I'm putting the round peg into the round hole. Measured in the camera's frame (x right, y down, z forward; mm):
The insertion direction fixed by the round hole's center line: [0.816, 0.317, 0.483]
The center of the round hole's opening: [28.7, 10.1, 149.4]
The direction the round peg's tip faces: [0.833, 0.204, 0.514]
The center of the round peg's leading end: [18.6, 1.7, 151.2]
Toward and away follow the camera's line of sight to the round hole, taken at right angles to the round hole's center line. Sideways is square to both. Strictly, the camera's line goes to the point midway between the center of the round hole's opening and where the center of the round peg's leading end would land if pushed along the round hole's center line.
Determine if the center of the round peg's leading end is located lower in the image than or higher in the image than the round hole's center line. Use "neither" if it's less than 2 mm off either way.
Higher
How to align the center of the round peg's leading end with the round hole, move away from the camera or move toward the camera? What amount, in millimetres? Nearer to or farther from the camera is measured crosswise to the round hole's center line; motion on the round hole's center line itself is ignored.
8 mm toward
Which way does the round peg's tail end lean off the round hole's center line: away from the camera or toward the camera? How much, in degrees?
2 deg toward
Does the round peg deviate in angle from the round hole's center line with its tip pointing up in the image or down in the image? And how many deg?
6 deg up
